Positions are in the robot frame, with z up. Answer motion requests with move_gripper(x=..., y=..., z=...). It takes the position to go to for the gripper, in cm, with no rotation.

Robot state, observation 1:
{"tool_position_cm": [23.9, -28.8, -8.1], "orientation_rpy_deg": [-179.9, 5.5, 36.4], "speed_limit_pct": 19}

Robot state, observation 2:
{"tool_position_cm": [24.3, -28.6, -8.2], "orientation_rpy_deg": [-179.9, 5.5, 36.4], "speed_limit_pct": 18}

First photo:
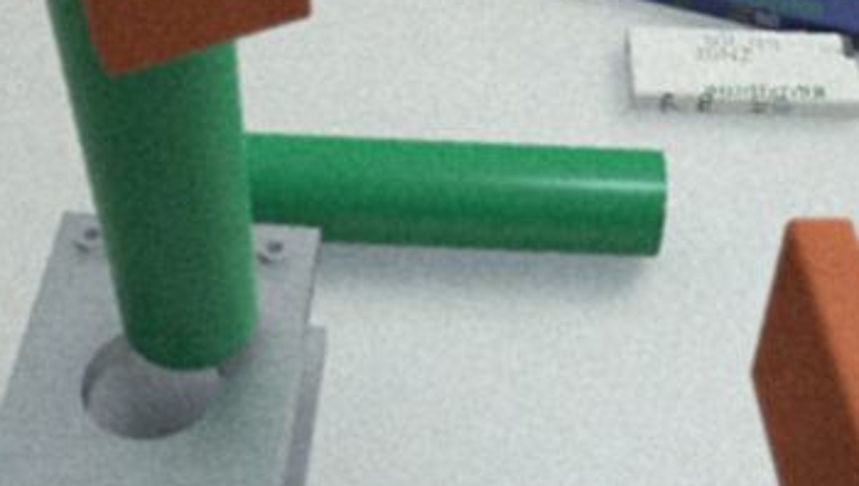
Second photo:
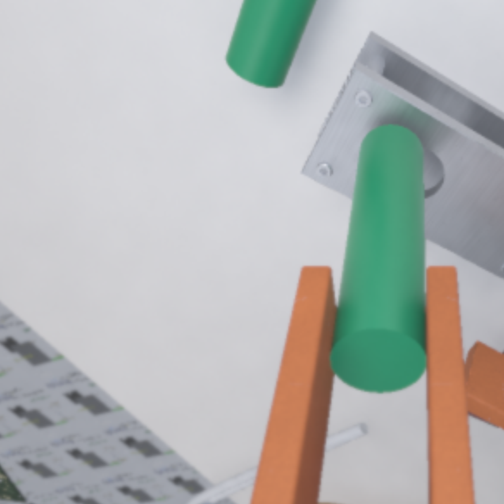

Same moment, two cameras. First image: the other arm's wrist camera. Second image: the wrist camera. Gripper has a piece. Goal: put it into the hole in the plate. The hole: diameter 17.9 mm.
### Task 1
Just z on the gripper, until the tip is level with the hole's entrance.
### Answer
move_gripper(x=24.3, y=-28.6, z=-8.5)
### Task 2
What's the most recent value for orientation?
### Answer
[-179.9, 5.5, 36.4]
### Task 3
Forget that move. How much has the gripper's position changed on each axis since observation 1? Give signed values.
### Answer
[0.4, 0.2, -0.1]
